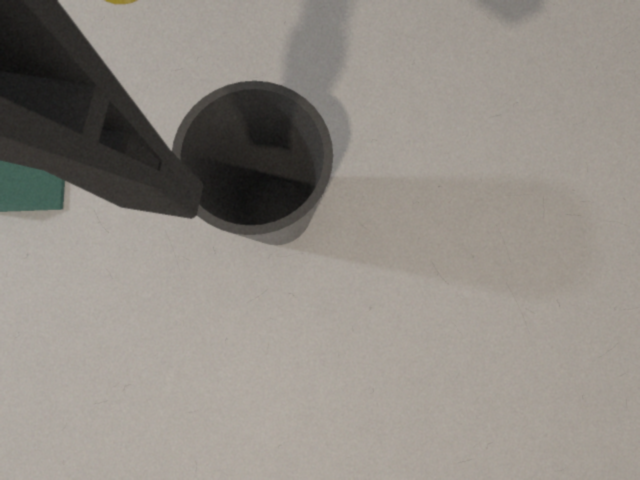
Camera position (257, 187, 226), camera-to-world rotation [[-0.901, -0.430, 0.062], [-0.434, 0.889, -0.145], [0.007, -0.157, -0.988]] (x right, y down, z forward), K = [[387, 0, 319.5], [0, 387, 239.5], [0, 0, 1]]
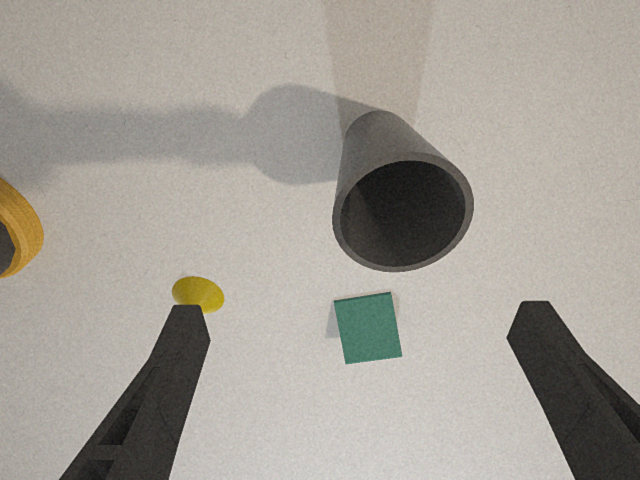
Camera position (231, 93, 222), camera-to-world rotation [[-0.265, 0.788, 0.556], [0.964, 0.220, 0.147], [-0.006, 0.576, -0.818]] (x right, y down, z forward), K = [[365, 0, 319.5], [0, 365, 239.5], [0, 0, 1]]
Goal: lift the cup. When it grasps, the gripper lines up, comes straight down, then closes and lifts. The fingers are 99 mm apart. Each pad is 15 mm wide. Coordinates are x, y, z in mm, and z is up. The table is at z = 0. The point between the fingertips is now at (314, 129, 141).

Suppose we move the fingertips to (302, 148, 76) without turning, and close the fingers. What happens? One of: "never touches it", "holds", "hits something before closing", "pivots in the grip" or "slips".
holds

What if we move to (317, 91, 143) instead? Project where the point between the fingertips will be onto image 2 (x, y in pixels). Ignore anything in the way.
(241, 310)

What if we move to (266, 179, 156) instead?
(630, 274)

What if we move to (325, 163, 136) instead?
(437, 349)

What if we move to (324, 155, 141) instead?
(421, 353)

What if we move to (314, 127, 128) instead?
(351, 293)

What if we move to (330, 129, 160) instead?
(347, 404)

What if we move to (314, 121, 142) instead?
(336, 321)
